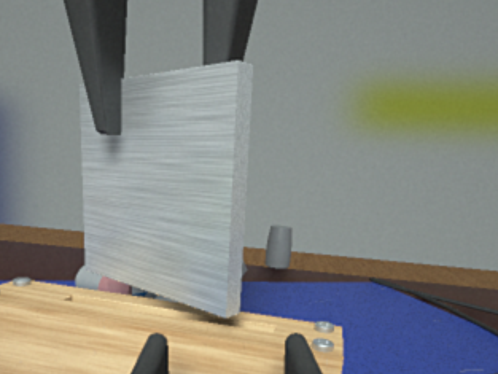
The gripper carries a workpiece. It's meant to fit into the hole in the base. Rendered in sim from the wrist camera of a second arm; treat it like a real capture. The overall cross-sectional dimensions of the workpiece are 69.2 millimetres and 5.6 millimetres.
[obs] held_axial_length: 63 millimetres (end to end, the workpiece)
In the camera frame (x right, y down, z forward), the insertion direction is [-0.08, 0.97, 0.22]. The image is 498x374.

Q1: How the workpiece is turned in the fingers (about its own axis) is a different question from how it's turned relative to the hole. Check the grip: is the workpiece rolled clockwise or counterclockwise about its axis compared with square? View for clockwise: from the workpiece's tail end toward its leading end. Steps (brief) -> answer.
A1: Across its leading end, its midline runs from [144, 290] to [158, 287]
Square in the fingers, that would run from [147, 291] to [154, 286]
So it's rolled about 28° clockwise
=> clockwise
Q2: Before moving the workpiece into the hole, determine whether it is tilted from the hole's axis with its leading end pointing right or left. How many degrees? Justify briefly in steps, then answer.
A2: Leading end at [151, 288]
50 mm back along its center line: [152, 125]
If it were straight, that would be at [157, 125]
The difference has a component of 5.7 px left
At about 3.45 px/mm, that's 5.7 / 3.45 = 1.7 mm
Its tail end leans asin(1.7 / 50) = 2° that way, so its leading end points right
=> right, 2°
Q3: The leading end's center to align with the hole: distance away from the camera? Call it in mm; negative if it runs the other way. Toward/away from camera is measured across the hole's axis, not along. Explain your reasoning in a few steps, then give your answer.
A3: Leading end at [151, 288], hole at [165, 312]
Gap along the axis ≈ 6.2 mm
Pushed straight in, it lands at [150, 307]
Its miss has a component of 4.4 px farther from the camera
Scale that way ≈ 0.97 px/mm
Offset = 4.4 / 0.97 = 4.5 mm
=> -4.5
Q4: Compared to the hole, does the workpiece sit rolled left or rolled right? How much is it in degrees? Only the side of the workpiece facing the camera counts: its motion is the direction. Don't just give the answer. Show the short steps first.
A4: Across its leading end, its midline runs from [144, 290] to [158, 287]
Matched to the hole, that would run from [147, 291] to [154, 286]
So it's rolled about 28° left
=> left, 28°
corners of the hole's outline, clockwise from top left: [61, 299], [72, 294], [276, 325], [273, 332]
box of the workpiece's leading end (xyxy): [85, 267, 239, 318]
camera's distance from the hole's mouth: 14.0 cm
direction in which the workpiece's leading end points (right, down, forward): [-0.05, 0.97, 0.24]
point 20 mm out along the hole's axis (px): [168, 250]
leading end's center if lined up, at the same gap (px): [166, 293]
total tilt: 2°
